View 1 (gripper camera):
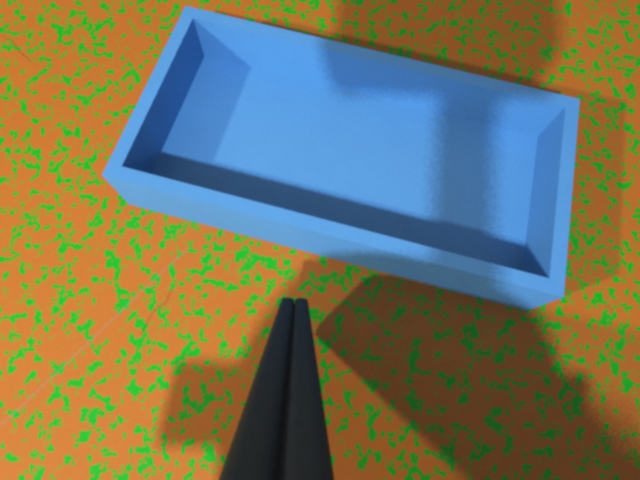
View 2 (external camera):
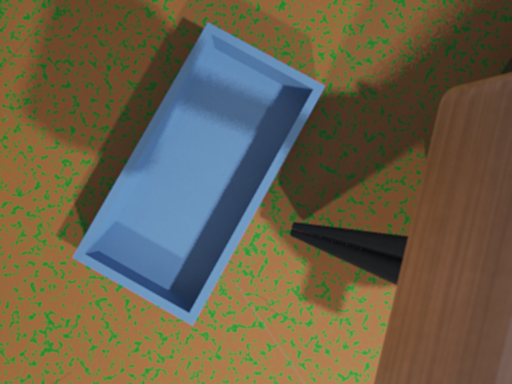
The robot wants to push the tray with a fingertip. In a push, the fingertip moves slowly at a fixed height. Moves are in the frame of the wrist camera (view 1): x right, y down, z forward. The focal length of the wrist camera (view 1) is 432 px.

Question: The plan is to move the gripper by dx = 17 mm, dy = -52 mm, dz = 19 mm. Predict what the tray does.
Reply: It slides along with almost no turn.

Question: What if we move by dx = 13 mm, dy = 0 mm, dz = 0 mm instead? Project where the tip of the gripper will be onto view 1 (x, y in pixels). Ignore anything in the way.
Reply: [345, 318]
